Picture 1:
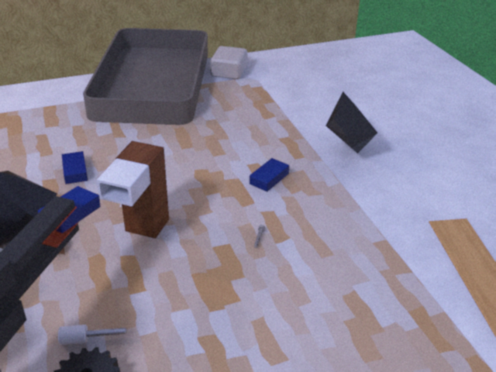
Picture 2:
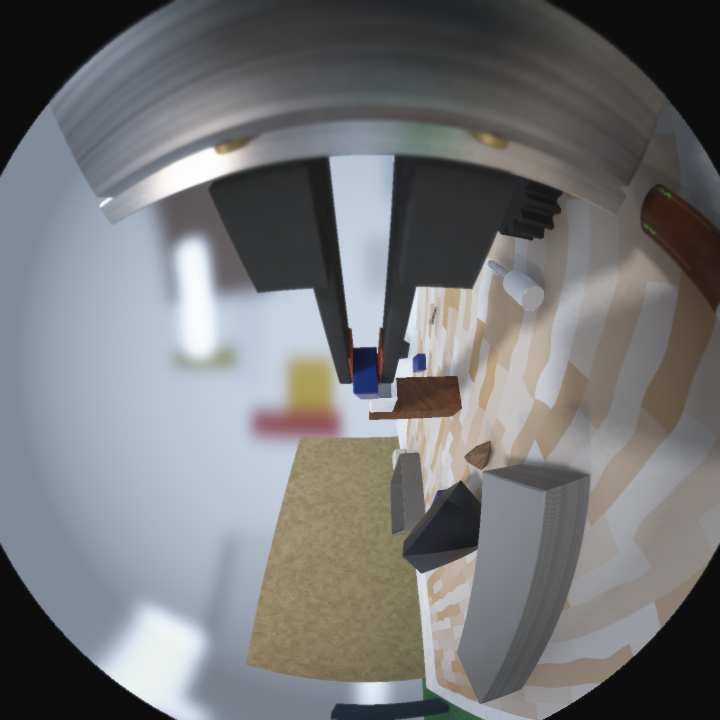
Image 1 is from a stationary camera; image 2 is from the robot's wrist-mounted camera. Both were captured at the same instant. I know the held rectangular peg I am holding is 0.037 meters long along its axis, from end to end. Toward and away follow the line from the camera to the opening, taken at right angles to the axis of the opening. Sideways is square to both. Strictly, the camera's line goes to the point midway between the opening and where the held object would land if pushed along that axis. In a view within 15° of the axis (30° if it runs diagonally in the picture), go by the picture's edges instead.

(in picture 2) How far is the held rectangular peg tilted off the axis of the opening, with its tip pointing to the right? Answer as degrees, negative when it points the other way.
2
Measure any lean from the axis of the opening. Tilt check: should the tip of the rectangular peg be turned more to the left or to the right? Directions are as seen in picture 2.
left
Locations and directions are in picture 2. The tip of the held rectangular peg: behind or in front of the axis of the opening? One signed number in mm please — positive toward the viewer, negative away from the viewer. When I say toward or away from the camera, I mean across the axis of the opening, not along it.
8.5
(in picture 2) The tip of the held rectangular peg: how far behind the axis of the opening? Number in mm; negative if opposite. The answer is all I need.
-8.5
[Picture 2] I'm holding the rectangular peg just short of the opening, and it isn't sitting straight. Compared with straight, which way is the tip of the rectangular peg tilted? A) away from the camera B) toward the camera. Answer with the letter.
A
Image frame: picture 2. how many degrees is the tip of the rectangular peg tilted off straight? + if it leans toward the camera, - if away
-13°
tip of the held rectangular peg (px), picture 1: [89, 196]
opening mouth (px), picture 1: [114, 193]
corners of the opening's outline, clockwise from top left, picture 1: [99, 182], [127, 188], [129, 203], [101, 197]
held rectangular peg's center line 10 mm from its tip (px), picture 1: [79, 202]
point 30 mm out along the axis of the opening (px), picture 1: [93, 217]
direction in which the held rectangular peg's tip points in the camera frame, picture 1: [0.52, -0.45, 0.73]
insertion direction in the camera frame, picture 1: [0.32, -0.55, 0.77]
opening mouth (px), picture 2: [383, 381]
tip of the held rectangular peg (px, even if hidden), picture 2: [369, 381]
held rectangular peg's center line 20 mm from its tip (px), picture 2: [367, 376]
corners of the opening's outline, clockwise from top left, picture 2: [372, 365], [392, 364], [393, 397], [373, 398]
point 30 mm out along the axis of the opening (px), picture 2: [386, 361]
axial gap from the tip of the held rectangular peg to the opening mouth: 19.6 mm
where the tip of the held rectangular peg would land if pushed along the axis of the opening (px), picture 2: [369, 392]
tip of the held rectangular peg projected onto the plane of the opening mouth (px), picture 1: [103, 180]
